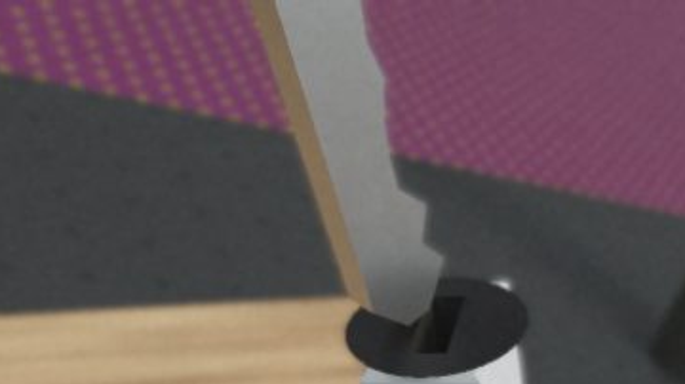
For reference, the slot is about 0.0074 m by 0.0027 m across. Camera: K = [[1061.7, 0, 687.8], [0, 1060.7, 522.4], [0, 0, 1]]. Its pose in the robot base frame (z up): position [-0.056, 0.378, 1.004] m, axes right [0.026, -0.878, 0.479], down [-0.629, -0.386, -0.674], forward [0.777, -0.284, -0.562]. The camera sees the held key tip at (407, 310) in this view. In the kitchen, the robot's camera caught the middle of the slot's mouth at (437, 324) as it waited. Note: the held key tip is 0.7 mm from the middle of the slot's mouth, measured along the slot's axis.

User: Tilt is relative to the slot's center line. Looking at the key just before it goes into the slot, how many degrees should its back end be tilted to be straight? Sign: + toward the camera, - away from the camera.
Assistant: -10°
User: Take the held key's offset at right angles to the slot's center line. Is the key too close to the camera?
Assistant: No.
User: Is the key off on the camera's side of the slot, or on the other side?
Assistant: the other side
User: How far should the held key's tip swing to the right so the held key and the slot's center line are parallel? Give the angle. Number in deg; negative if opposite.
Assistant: -3
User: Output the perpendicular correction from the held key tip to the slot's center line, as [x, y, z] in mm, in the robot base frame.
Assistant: [-0.7, -1.9, 1.0]
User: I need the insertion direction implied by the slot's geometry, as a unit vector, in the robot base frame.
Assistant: [0.08, -0.47, -0.88]
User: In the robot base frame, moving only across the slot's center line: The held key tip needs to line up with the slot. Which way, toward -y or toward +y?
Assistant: -y
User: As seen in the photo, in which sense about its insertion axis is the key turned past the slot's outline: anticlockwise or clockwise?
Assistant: clockwise
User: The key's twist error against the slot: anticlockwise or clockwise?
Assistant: The twist error is clockwise.
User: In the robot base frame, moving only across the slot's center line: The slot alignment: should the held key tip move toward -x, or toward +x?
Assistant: -x
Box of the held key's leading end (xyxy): [385, 296, 429, 325]
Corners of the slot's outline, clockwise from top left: (429, 296), (465, 297), (446, 354), (407, 354)
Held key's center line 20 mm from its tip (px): (331, 42)
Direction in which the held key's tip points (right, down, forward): [0.00, 0.59, 0.81]
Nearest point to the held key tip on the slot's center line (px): (436, 316)
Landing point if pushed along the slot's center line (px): (409, 318)
